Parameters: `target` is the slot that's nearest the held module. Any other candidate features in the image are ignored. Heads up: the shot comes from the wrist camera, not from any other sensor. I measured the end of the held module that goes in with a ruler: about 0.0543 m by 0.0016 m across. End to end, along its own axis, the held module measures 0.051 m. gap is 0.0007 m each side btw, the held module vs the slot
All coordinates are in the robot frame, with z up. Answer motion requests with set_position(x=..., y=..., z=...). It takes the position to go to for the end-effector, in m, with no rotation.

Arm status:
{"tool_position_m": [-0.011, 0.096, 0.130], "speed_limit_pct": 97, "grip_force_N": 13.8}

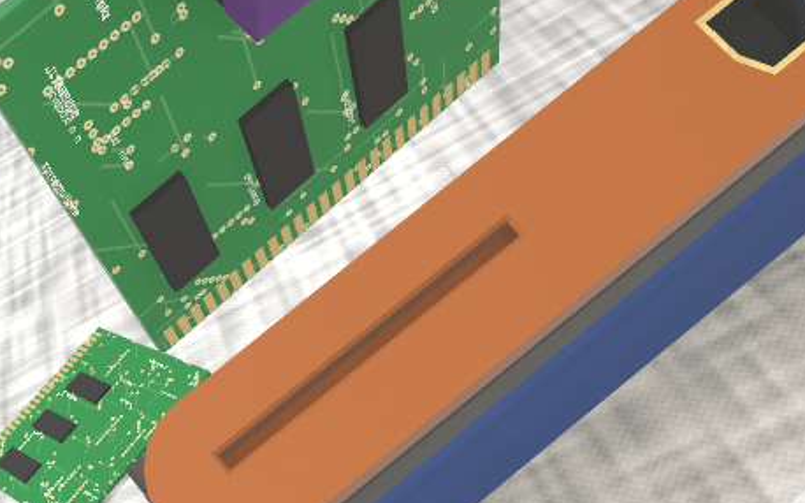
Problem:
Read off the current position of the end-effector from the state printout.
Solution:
[-0.011, 0.096, 0.130]

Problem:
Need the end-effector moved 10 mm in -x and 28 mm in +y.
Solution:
set_position(x=-0.021, y=0.124, z=0.130)
